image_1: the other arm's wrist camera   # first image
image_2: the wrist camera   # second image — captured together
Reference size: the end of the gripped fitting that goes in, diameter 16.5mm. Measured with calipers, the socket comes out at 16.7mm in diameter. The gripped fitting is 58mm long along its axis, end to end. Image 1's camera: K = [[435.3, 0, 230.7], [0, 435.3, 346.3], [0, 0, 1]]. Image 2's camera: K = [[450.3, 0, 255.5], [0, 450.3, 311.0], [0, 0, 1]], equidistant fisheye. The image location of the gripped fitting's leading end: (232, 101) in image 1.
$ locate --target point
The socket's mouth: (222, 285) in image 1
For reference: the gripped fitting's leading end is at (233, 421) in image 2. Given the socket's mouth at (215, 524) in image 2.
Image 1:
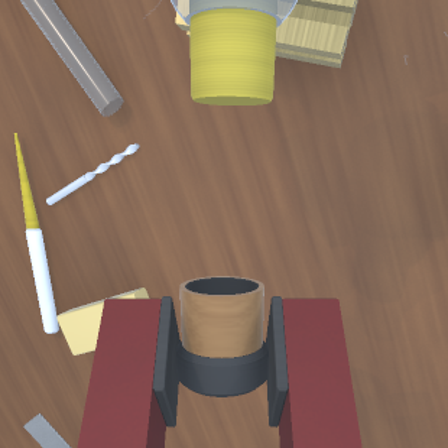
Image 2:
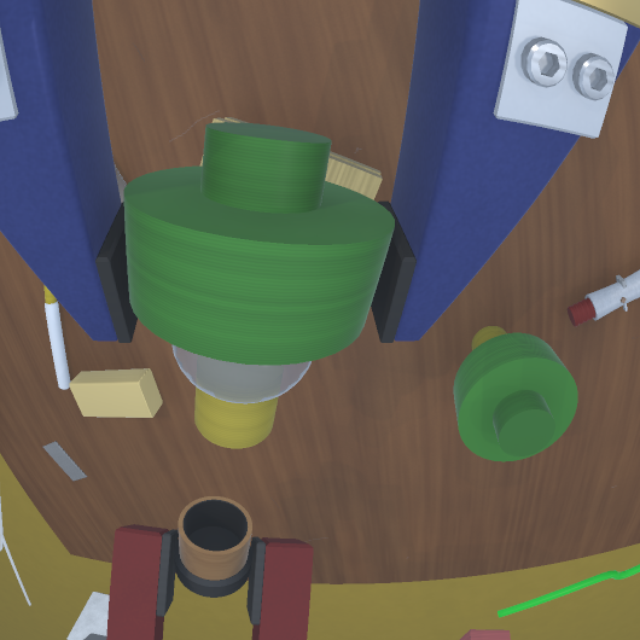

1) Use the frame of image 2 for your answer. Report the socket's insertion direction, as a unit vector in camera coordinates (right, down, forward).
[-0.10, 0.88, 0.46]

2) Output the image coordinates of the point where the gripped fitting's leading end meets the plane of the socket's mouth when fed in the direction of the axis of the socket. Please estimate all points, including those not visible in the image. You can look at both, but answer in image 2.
(224, 524)

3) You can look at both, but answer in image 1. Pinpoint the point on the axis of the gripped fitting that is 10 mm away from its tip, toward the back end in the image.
(232, 42)

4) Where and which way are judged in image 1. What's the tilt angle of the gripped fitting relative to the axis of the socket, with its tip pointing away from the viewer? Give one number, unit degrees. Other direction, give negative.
2

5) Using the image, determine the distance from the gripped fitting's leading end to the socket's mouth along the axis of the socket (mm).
37.7 mm

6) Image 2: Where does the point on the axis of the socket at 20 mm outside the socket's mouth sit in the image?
(218, 476)

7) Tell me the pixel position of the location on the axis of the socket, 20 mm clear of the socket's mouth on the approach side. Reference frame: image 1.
(221, 194)

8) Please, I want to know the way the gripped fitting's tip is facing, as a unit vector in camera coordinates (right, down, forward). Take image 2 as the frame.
[-0.11, 0.86, 0.49]

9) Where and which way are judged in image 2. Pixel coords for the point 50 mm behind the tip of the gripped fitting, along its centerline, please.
(262, 180)

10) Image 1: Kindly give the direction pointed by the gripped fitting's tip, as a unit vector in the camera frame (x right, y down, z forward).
[-0.02, 0.92, 0.40]

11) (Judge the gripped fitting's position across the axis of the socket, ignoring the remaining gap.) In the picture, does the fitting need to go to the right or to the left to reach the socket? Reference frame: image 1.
It needs to go to the left.

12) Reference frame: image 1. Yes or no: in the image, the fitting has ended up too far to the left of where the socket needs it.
No

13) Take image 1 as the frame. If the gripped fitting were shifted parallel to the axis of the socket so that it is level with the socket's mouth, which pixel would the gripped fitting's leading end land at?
(231, 285)
